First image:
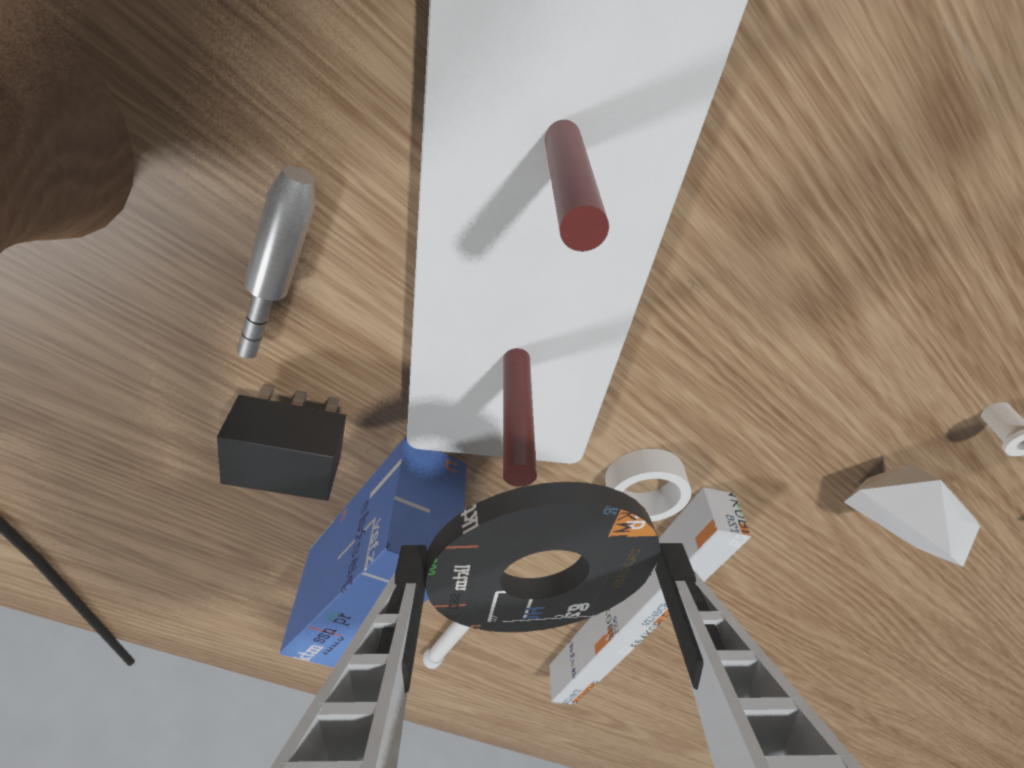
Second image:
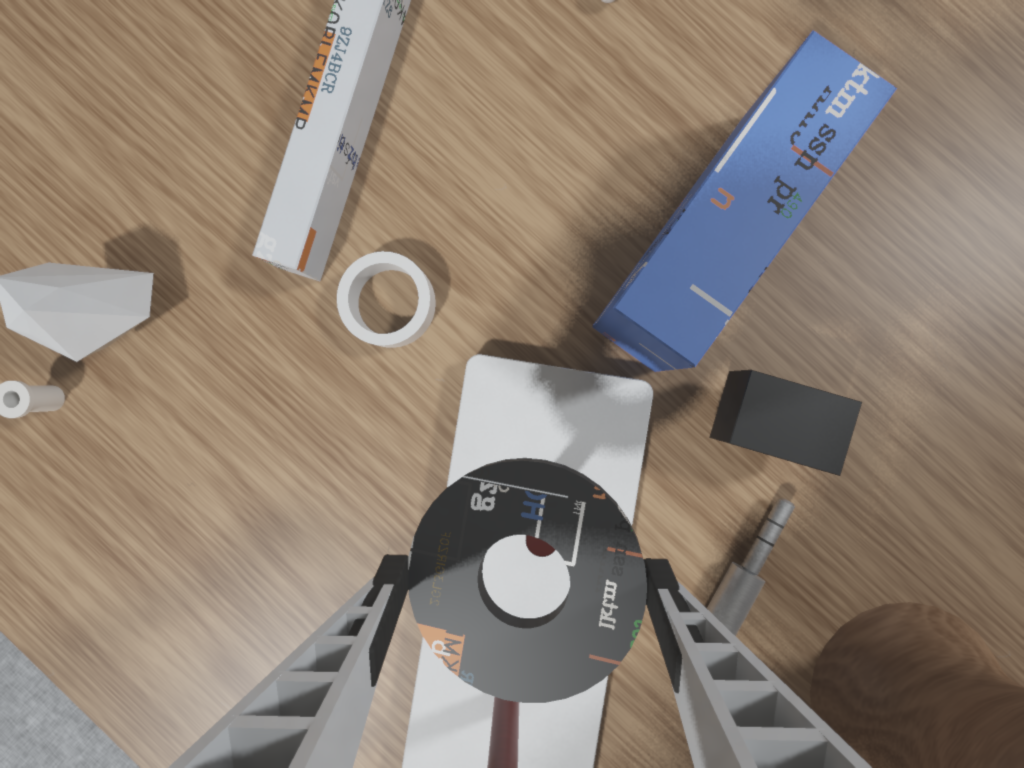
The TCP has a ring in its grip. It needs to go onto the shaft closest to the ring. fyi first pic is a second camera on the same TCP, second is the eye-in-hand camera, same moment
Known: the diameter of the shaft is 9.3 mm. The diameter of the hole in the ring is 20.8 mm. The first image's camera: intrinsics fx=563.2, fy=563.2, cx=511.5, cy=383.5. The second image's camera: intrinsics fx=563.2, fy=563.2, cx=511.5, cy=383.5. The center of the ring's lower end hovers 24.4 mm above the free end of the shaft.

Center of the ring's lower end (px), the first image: (540, 554)
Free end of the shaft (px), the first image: (519, 475)
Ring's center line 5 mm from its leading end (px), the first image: (544, 573)
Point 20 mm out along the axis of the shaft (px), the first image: (521, 540)
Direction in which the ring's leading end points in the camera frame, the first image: [-0.14, -0.66, 0.74]
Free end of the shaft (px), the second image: (542, 540)
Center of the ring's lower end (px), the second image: (526, 573)
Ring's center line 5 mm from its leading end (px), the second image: (523, 580)
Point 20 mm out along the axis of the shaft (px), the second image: (544, 563)
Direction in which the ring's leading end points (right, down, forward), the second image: [0.16, 0.01, 0.99]
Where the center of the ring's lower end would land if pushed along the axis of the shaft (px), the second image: (526, 543)
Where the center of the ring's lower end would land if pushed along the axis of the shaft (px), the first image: (536, 473)
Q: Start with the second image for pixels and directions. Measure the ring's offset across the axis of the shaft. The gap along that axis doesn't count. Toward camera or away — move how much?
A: 1 mm toward the camera.
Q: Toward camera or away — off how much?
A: 1 mm away from the camera.
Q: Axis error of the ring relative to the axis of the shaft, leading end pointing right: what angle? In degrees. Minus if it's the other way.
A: 7
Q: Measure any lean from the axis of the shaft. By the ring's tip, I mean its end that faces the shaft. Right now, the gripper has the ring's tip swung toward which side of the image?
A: Right
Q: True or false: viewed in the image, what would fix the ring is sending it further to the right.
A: True
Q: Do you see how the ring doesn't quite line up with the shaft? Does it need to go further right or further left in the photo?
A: It needs to go further right.
